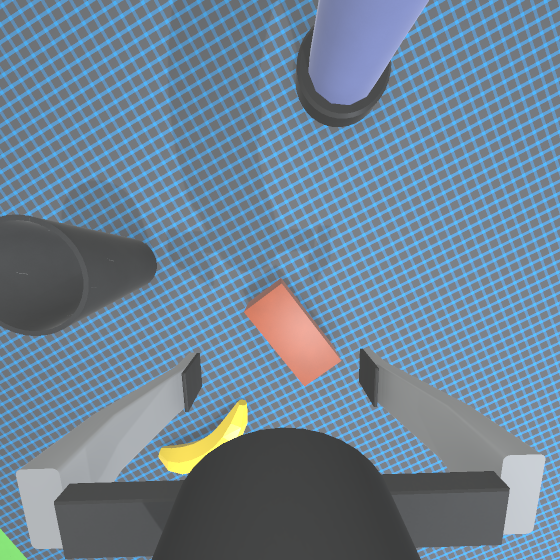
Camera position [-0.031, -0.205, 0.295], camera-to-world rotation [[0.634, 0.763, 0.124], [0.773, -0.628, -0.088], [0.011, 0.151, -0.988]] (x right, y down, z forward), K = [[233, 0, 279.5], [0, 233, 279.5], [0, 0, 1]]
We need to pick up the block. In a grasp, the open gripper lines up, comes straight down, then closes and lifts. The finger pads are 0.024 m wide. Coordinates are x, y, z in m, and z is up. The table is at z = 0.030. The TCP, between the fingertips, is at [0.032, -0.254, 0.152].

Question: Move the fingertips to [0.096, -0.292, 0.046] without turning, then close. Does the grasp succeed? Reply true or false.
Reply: false

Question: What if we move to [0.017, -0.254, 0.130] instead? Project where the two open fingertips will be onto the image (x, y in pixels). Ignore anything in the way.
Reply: [197, 338] and [336, 335]

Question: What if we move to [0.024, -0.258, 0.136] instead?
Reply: [196, 353] and [340, 349]

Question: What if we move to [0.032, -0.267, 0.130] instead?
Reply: [197, 364] and [335, 360]

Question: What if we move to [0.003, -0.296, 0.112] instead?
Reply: [155, 348] and [280, 345]

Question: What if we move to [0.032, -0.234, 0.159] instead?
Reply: [222, 355] and [388, 351]

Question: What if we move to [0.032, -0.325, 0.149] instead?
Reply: [126, 427] and [275, 423]

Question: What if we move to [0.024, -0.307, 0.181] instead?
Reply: [102, 444] and [291, 438]

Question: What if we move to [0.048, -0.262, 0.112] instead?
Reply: [222, 362] and [345, 359]
